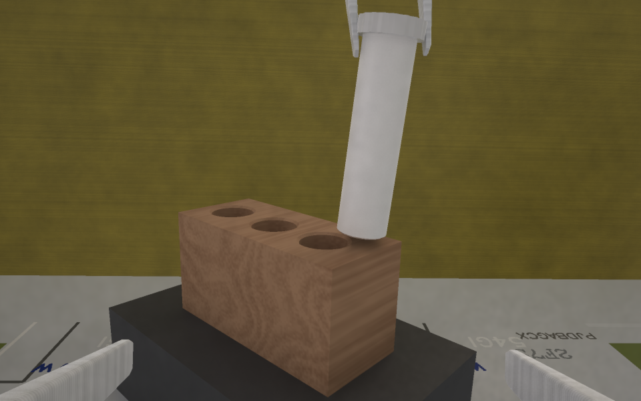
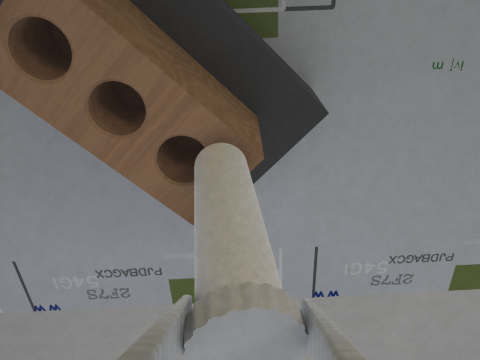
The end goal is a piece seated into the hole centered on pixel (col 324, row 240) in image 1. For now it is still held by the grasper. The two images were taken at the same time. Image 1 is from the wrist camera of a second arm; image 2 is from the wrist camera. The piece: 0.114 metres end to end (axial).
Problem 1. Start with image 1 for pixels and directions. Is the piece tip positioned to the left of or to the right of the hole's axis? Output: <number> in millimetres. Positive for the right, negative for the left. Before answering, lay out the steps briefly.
Leading end at (361, 232), hole at (324, 240)
Gap along the axis ≈ 5.5 mm
Pushed straight in, it lands at (360, 241)
Its miss has a component of 36.7 px to the right
Scale that way ≈ 1.76 px/mm
Offset = 36.7 / 1.76 = 20.9 mm
Answer: 20.9

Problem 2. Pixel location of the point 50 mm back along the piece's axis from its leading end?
(374, 144)

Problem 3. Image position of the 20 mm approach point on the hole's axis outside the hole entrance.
(325, 206)

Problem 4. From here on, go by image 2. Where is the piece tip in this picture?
(220, 166)

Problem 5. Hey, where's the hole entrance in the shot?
(182, 161)

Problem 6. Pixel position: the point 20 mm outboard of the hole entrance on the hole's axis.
(177, 178)

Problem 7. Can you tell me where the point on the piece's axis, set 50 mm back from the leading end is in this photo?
(228, 219)

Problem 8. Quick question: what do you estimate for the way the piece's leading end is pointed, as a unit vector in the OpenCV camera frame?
[-0.13, -0.47, 0.87]

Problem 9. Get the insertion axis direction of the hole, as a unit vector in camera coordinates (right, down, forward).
[-0.03, -0.48, 0.88]

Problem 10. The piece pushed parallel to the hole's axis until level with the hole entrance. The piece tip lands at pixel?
(221, 161)
